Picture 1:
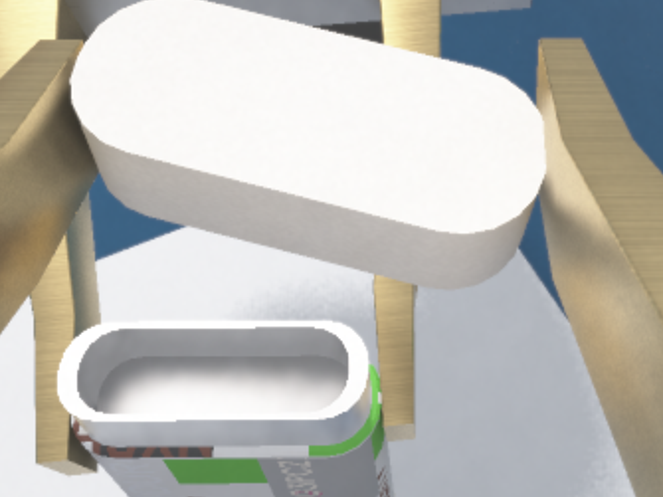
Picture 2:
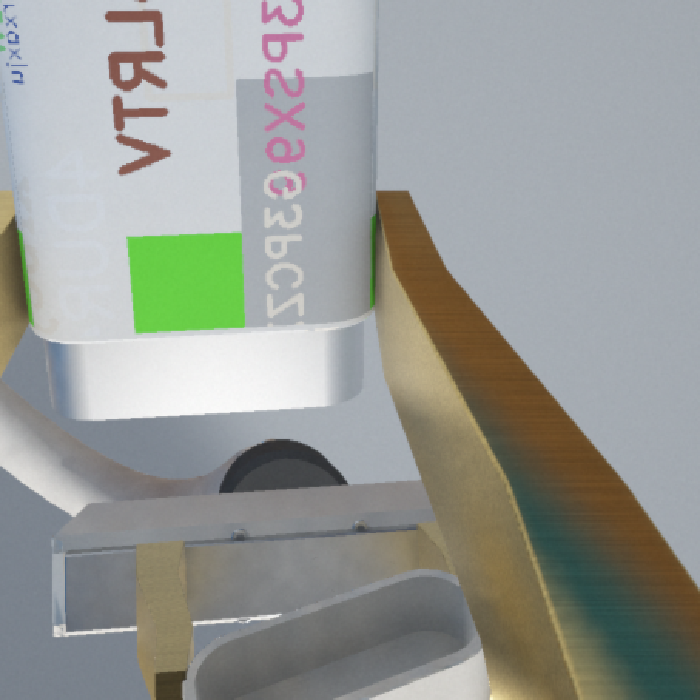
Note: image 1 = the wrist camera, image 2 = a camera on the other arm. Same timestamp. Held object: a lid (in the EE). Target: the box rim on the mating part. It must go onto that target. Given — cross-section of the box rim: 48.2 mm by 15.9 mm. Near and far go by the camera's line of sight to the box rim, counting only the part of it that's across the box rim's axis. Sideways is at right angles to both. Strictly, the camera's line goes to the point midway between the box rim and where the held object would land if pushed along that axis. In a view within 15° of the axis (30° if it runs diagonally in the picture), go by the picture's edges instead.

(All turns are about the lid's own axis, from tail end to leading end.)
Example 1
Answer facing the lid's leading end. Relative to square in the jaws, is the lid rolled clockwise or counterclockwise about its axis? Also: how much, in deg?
Counterclockwise, 14 degrees
